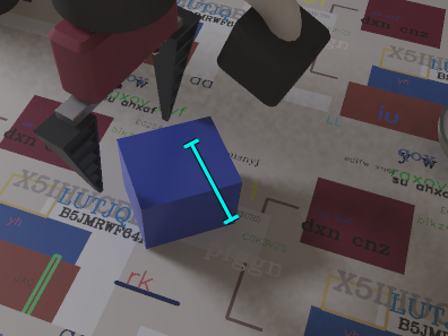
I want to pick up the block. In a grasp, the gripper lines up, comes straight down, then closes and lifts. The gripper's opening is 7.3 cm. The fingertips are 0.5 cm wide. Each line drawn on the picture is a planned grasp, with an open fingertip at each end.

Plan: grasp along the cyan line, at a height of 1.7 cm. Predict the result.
It's held firmly, and lifts cleanly.
